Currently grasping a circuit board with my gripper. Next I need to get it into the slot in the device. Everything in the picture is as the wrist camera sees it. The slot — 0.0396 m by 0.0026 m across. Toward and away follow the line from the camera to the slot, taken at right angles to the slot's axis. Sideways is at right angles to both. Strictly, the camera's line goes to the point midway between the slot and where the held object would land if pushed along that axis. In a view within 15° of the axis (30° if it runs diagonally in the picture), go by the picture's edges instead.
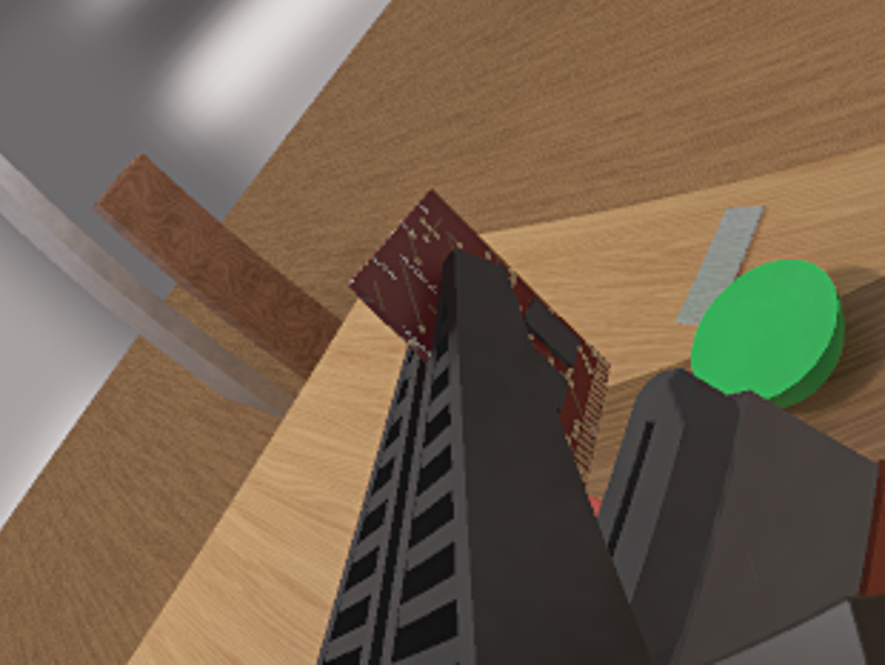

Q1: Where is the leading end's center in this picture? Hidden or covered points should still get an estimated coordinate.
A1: (596, 424)
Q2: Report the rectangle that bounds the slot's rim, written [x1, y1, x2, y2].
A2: [586, 420, 655, 603]
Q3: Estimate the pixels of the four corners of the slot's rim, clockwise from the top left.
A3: (646, 421), (655, 420), (595, 603), (586, 602)
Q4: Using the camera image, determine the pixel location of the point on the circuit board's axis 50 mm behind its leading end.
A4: (405, 242)
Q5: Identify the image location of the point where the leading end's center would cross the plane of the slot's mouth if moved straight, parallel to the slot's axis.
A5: (651, 453)
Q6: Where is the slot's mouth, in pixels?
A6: (623, 509)
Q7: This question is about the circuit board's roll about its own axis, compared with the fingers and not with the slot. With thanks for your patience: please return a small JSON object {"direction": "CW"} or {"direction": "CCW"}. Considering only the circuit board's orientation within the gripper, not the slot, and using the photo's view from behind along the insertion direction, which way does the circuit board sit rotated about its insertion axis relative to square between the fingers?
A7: {"direction": "CCW"}
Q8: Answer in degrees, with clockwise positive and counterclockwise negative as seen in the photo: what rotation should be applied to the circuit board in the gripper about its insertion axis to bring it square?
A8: +7°
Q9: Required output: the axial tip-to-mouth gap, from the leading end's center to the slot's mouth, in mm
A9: 14.8 mm
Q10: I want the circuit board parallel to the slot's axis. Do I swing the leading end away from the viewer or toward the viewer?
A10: away
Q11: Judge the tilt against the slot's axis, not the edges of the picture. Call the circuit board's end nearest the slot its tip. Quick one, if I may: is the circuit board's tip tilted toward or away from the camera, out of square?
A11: Toward
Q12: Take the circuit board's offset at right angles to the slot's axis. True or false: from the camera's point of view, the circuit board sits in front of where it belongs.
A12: False
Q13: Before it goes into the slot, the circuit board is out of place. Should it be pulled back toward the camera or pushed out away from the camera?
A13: Pulled back
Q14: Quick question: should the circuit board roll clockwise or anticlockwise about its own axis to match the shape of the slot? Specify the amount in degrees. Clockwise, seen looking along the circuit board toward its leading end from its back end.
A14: clockwise, 27 degrees
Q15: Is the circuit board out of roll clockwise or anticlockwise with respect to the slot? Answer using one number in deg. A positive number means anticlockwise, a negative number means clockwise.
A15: 27
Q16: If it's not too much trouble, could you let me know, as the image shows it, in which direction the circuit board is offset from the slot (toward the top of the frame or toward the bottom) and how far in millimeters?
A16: Toward the top of the frame, 12.5 mm
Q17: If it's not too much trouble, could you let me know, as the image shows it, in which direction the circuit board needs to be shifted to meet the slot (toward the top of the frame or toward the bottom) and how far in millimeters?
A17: Toward the bottom of the frame, 12.5 mm
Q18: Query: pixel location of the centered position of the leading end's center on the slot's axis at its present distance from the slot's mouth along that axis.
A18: (566, 482)
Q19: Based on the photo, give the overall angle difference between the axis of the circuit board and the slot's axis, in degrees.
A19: 14 degrees
